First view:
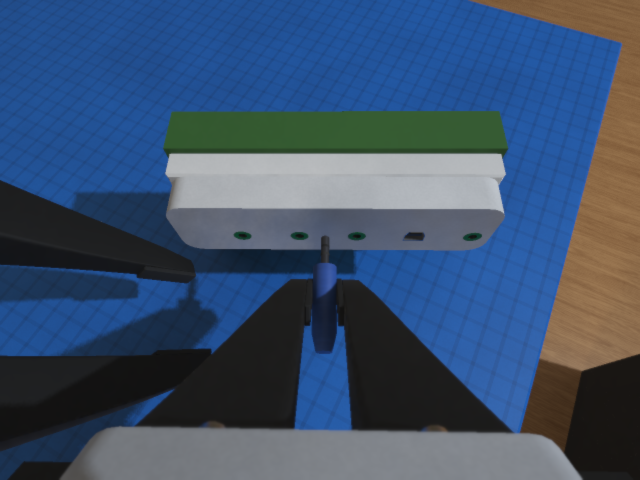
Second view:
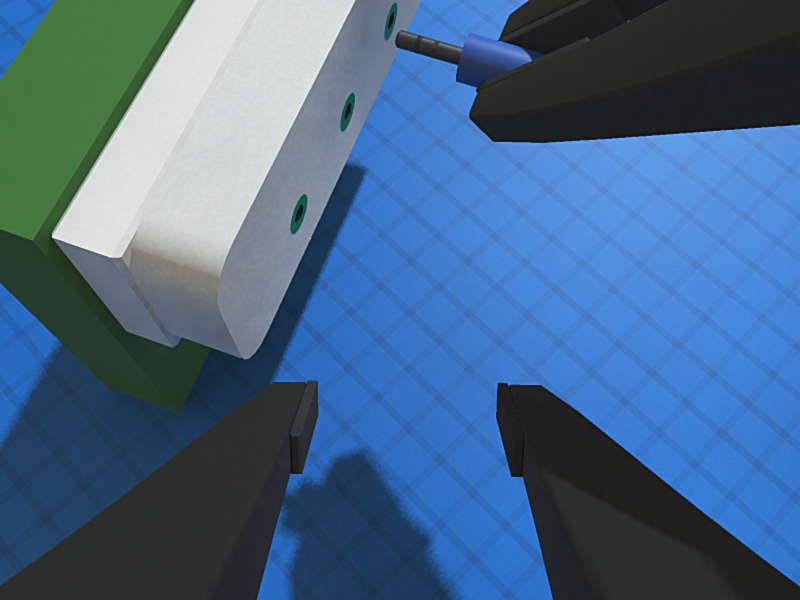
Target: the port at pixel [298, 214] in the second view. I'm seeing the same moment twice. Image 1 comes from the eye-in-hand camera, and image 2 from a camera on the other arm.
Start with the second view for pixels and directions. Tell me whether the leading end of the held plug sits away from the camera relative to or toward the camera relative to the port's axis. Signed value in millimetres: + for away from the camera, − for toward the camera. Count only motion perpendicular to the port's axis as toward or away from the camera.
11.1
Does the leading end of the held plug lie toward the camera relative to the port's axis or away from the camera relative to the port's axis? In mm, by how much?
away, 11.1 mm
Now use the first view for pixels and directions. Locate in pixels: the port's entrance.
(242,235)
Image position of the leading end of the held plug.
(325,236)
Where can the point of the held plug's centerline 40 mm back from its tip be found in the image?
(324,330)
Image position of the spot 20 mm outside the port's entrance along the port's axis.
(238,276)
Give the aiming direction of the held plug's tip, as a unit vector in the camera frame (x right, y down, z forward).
[0.02, -0.89, 0.45]
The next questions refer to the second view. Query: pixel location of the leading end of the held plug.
(397,38)
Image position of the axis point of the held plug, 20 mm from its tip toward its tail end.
(492,65)
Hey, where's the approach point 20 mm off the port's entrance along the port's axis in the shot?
(394,245)
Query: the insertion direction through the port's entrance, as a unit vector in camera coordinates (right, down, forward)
[-0.94, -0.32, 0.13]
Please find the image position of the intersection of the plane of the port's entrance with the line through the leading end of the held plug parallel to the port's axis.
(366,29)
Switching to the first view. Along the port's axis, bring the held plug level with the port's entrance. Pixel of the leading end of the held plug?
(325,223)
